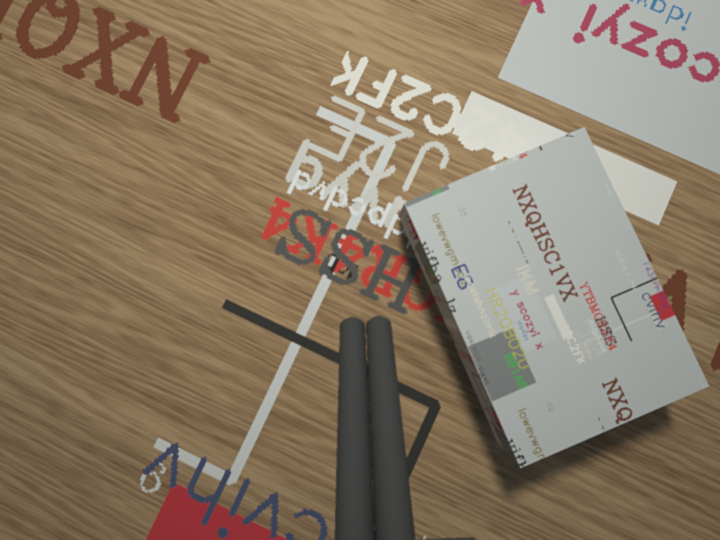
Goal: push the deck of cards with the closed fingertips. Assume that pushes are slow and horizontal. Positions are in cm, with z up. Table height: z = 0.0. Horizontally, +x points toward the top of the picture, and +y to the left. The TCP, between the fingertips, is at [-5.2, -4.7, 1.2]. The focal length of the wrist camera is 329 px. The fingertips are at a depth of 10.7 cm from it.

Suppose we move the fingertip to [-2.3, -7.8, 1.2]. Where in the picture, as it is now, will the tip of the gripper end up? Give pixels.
[459, 240]

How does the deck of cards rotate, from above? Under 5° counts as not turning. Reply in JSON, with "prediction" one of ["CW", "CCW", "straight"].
{"prediction": "CW"}
